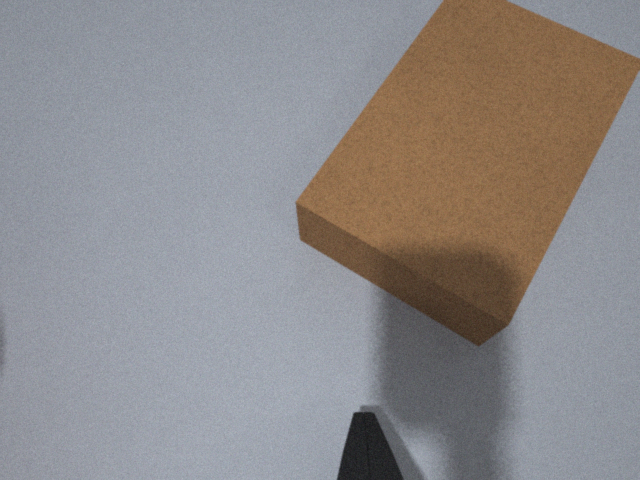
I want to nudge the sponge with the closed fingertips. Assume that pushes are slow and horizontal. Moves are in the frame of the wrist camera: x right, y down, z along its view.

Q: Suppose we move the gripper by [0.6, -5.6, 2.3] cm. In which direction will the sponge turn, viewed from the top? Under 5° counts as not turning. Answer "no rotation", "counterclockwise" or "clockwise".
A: clockwise

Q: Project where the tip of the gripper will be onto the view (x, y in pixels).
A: [376, 215]

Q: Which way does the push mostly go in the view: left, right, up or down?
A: up

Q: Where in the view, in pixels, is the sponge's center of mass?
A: [468, 152]

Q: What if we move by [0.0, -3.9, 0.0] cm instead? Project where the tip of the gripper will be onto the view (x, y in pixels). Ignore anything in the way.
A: [362, 275]
